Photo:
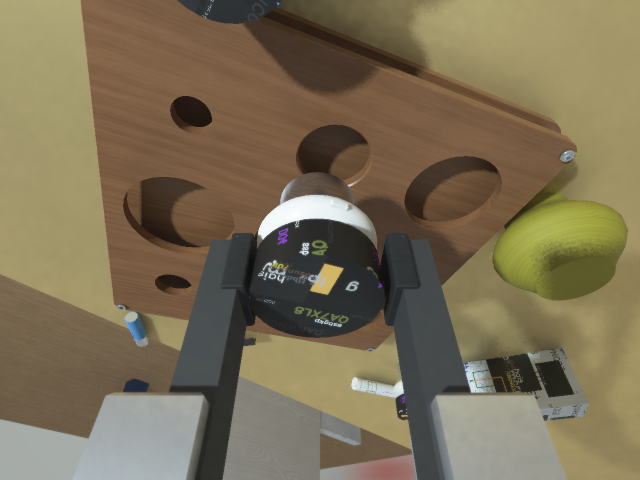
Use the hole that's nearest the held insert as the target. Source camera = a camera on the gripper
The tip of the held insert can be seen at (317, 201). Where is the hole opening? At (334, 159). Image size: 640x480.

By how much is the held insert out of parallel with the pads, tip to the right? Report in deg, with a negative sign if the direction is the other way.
0
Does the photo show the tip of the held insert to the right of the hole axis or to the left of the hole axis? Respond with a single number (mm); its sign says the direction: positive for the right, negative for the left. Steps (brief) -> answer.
Tip at (317, 201), hole at (334, 159)
Gap along the axis ≈ 29.2 mm
Pushed straight in, it lands at (317, 160)
Its miss has a component of 16.4 px to the left
Scale that way ≈ 2.18 px/mm
Offset = 16.4 / 2.18 = 7.5 mm
So: -7.5
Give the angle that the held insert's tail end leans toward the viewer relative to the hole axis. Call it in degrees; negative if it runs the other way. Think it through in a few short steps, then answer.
Tip at (317, 201)
30 mm back along its center line: (317, 255)
If it were straight, that would be at (317, 259)
The difference has a component of 3.5 px toward the viewer
At about 1.87 px/mm, that's 3.5 / 1.87 = 1.9 mm
Its tail end leans asin(1.9 / 30) = 4° that way, so its tip points away from the viewer
So: 4
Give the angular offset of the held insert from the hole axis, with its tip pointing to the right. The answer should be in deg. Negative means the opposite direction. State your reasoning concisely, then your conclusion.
Tip at (317, 201)
30 mm back along its center line: (317, 255)
If it were straight, that would be at (317, 259)
The difference has a component of 0.1 px to the right
At about 2.9 px/mm, that's 0.1 / 2.9 = 0.0 mm
Its tail end leans asin(0.0 / 30) = 0° that way
So: 0
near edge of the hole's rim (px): (334, 126)
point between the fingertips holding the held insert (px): (320, 255)
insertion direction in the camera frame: [0.00, -0.73, 0.68]
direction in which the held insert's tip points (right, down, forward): [0.00, -0.69, 0.72]
